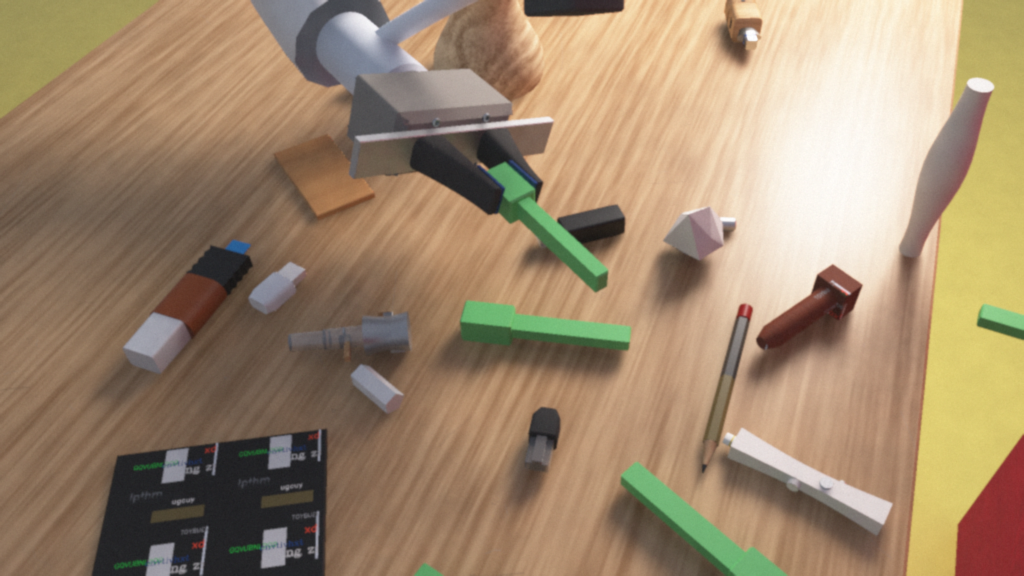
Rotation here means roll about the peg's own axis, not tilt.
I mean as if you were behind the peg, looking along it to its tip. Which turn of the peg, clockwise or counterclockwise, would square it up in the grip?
counterclockwise
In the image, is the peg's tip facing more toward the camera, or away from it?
toward
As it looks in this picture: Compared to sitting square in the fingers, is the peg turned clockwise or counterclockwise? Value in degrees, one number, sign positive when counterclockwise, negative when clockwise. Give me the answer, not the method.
20
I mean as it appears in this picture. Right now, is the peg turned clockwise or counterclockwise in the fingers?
counterclockwise
